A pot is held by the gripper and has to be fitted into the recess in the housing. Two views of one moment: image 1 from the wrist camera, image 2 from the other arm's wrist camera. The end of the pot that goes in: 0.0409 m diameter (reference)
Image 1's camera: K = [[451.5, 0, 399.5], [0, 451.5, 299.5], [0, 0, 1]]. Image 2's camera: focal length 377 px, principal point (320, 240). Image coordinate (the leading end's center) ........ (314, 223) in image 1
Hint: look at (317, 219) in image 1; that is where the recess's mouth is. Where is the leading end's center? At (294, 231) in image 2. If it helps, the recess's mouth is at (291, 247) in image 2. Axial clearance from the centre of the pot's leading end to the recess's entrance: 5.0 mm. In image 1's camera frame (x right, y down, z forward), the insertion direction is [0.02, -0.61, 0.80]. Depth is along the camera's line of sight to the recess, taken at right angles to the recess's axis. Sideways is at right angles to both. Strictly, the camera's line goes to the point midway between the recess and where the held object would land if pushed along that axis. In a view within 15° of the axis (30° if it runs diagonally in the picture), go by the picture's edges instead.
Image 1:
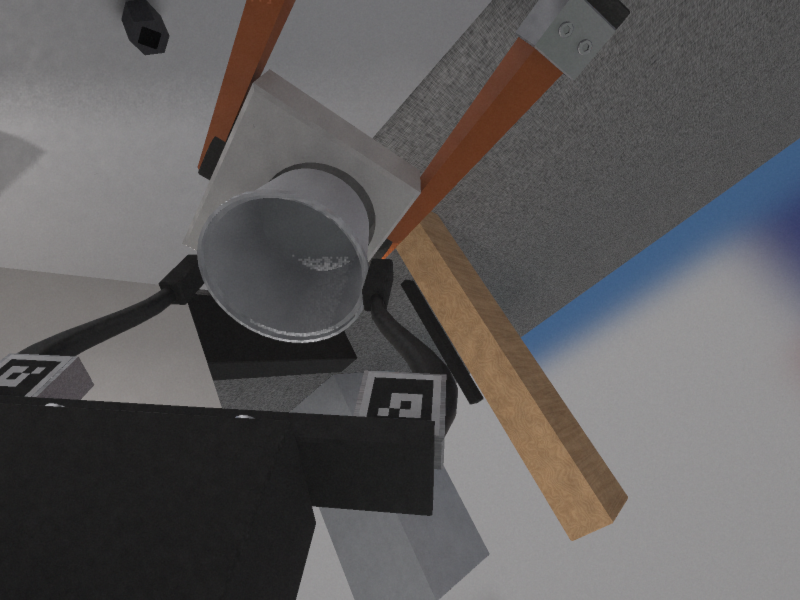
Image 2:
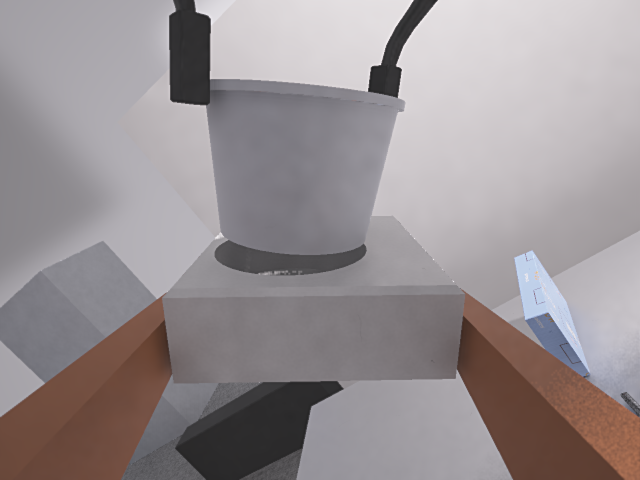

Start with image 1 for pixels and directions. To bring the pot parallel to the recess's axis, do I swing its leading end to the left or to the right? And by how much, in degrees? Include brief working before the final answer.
Leading end at (314, 223)
30 mm back along its center line: (290, 264)
If it were straight, that would be at (297, 268)
The difference has a component of 8.8 px to the left
At about 3.29 px/mm, that's 8.8 / 3.29 = 2.7 mm
Its rear end leans asin(2.7 / 30) = 5° that way, so its leading end points to the right
=> 5 degrees left
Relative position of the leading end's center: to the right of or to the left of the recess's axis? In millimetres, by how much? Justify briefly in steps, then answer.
Leading end at (314, 223), recess at (317, 219)
Gap along the axis ≈ 5.0 mm
Pushed straight in, it lands at (316, 217)
Its miss has a component of 2.2 px to the left
Scale that way ≈ 2.73 px/mm
Offset = 2.2 / 2.73 = 0.8 mm
=> 0.8 mm left
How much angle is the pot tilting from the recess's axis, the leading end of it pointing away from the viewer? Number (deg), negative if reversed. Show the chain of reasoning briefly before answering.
Leading end at (314, 223)
30 mm back along its center line: (290, 264)
If it were straight, that would be at (297, 268)
The difference has a component of 1.4 px toward the viewer
At about 2.59 px/mm, that's 1.4 / 2.59 = 0.5 mm
Its rear end leans asin(0.5 / 30) = 1° that way, so its leading end points away from the viewer
=> 1
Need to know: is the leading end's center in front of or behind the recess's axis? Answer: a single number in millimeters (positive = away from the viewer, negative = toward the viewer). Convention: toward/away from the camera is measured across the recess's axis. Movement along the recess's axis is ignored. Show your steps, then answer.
Image 1: leading end at (314, 223), recess at (317, 219)
Image 2: leading end at (294, 231), recess at (291, 247)
Let g be the gap along the axis, d the offset away from image 1's camera, and s the offset to the right in image 1
s ≈ -0.8 mm
In image 1 it looks 2.1 mm out along the axis: 0.49 g + 0.87 d = 2.1
In image 2 it looks 4.6 mm out along the axis: 0.95 g + 0.3 d - 0.04 s = 4.6
Solving: g = 4.9 mm, d = -0.4 mm
=> -0.4
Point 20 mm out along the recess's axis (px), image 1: (308, 246)
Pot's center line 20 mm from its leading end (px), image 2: (298, 160)
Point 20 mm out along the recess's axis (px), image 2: (289, 178)
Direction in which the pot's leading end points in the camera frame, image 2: [-0.09, 0.96, 0.28]
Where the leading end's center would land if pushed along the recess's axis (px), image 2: (294, 247)
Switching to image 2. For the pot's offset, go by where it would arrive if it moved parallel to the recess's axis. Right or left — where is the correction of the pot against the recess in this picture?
Left
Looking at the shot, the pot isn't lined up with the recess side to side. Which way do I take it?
Left
